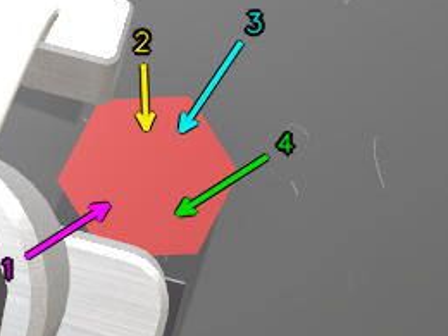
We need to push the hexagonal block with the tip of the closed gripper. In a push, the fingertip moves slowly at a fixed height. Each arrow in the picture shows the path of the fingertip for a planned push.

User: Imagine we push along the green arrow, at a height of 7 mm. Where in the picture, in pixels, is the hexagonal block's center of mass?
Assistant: (148, 177)

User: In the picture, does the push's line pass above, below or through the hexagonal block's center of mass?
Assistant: Below it

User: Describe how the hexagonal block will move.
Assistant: It slides, and turns clockwise by about 30° (seen from above).
